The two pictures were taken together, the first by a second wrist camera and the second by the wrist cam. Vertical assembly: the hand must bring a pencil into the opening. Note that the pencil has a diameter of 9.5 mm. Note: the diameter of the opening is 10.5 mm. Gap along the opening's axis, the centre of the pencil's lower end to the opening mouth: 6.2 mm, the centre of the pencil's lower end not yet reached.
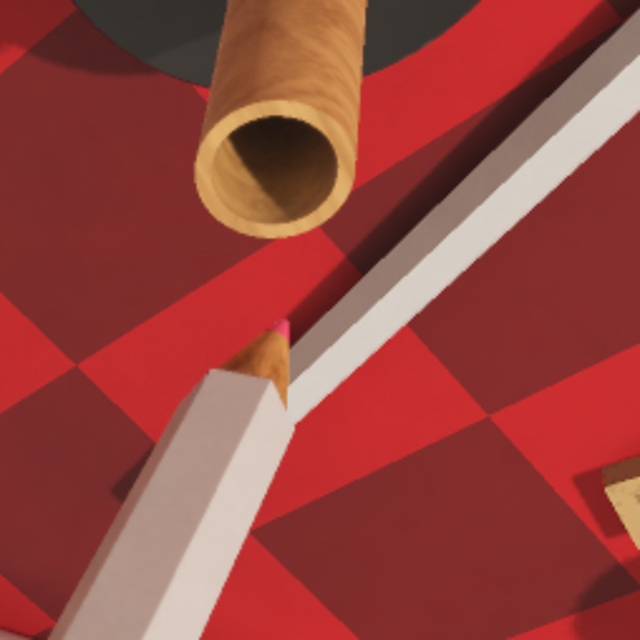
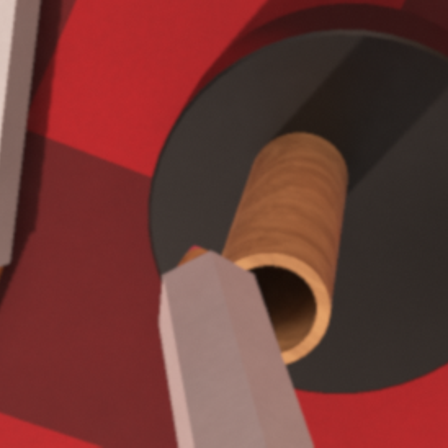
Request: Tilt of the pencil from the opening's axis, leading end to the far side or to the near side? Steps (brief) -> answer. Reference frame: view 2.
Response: Leading end at [194, 250]
30 mm back along its center line: [222, 359]
If it were straight, that would be at [146, 372]
The difference has a component of 26.8 px to the near side
At about 11.16 px/mm, that's 26.8 / 11.16 = 2.4 mm
Its tail end leans asin(2.4 / 30) = 5° that way, so its leading end points to the far side
Answer: Far side
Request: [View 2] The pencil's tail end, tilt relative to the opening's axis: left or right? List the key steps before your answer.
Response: Leading end at [194, 250]
30 mm back along its center line: [222, 359]
If it were straight, that would be at [146, 372]
The difference has a component of 68.8 px right
At about 12.11 px/mm, that's 68.8 / 12.11 = 5.7 mm
Its tail end leans asin(5.7 / 30) = 11° that way, so its leading end points left
Answer: Right
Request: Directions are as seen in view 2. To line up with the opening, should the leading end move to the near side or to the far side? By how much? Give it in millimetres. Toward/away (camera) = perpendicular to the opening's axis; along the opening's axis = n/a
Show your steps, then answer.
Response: View 2: leading end at [194, 250], opening at [268, 310]
View 1: leading end at [283, 323], opening at [273, 171]
Let g be the gap along the axis, d the offset away from view 2's camera, and s the offset to the right in view 2
s ≈ -9.1 mm
In view 2 it looks -4.6 mm out along the axis: 0.38 g + 0.92 d + 0.06 s = -4.6
In view 1 it looks 12.8 mm out along the axis: 0.51 g - 0.66 d - 0.55 s = 12.8
Solving: g = 6.2 mm, d = -7.0 mm
Answer: 7.0 mm to the far side
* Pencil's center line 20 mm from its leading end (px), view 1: [217, 453]
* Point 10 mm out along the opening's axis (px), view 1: [265, 236]
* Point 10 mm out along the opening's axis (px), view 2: [259, 347]
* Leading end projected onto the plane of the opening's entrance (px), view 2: [202, 230]
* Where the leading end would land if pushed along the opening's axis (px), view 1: [287, 283]
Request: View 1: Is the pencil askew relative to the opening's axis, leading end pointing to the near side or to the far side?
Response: Far side
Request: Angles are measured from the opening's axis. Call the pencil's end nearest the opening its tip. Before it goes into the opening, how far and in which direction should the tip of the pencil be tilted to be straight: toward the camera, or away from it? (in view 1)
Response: 4° toward the camera
